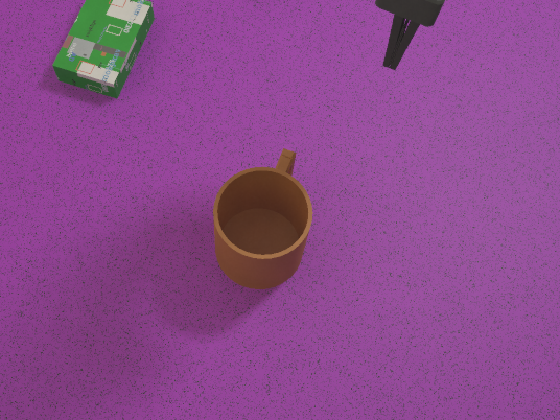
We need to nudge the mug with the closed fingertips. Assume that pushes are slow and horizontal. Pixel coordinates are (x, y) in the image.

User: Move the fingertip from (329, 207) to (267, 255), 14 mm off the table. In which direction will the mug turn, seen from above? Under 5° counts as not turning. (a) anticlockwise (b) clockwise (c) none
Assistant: b
